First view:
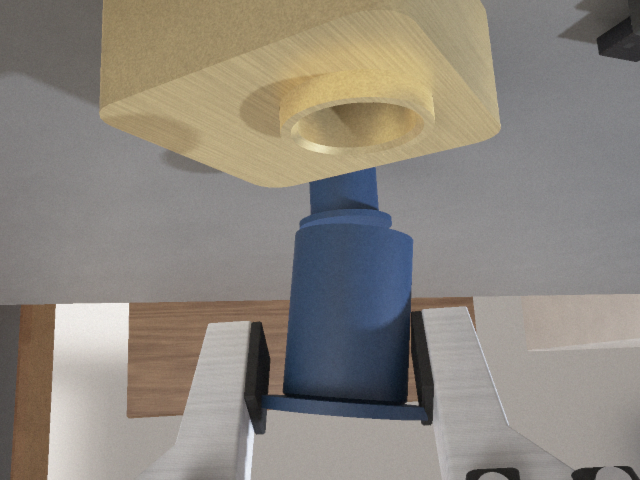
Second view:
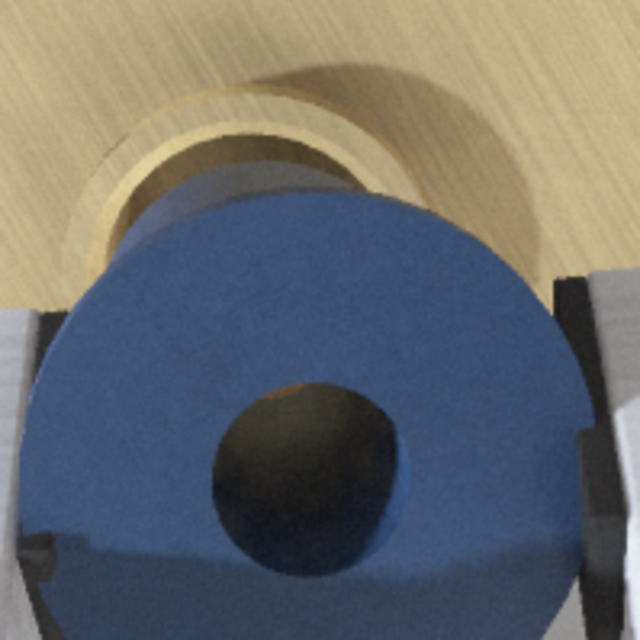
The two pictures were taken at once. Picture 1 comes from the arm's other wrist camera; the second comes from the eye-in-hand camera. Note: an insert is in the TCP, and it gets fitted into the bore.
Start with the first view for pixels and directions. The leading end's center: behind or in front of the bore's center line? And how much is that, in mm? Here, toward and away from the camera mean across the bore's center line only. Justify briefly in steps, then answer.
The first view: leading end at (353, 238), bore at (357, 131)
The second view: leading end at (262, 324), bore at (250, 283)
Let g be the gap along the axis, d the offset away from the first view's camera, and s the offset to the right in the first view
s ≈ -1.9 mm
In the first view it looks 19.3 mm out along the axis: 0.92 g + 0.38 d = 19.3
In the second view it looks 2.4 mm out along the axis: 0.23 g - 0.94 d + 0.27 s = 2.4
Solving: g = 20.2 mm, d = 1.8 mm
Answer: behind, 1.8 mm

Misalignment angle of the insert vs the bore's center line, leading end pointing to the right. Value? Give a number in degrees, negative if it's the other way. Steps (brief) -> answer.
Leading end at (353, 238)
30 mm back along its center line: (343, 408)
If it were straight, that would be at (364, 408)
The difference has a component of 20.7 px to the left
At about 5.82 px/mm, that's 20.7 / 5.82 = 3.6 mm
Its rear end leans asin(3.6 / 30) = 7° that way, so its leading end points to the right
Answer: 7
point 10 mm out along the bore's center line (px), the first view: (360, 182)
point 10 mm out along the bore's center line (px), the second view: (244, 316)
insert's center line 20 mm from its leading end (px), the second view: (291, 416)
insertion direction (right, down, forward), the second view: [0.05, -0.10, 0.99]
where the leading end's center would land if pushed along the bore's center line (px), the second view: (273, 257)
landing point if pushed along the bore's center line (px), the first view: (347, 135)

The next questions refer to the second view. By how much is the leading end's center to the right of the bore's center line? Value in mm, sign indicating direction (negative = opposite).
1.7
